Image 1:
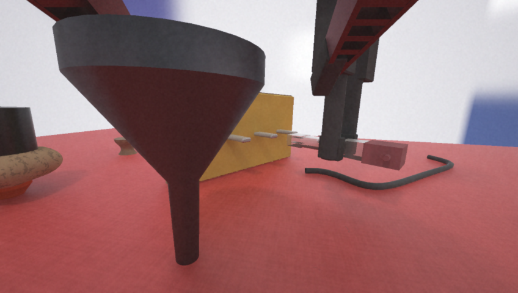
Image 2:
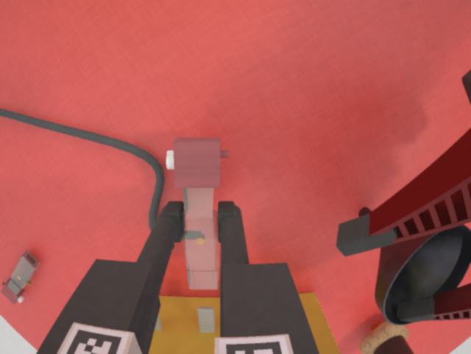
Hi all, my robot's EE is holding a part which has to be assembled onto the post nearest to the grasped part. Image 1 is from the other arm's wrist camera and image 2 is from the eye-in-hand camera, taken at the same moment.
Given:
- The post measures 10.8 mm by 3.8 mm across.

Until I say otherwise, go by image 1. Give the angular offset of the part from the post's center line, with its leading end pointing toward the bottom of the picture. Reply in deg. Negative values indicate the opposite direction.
0

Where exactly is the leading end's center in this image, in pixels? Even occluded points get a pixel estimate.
(292, 139)

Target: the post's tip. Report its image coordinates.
(274, 136)

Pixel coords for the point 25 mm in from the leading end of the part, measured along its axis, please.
(317, 143)

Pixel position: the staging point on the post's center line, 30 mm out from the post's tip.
(301, 140)

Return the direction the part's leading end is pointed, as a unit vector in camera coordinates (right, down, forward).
[-0.73, -0.16, 0.67]

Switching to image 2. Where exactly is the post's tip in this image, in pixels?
(205, 307)

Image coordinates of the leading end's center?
(203, 284)

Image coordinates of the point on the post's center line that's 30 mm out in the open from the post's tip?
(203, 271)

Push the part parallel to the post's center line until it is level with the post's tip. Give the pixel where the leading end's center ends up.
(205, 307)

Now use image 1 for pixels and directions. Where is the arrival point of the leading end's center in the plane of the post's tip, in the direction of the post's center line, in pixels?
(274, 136)
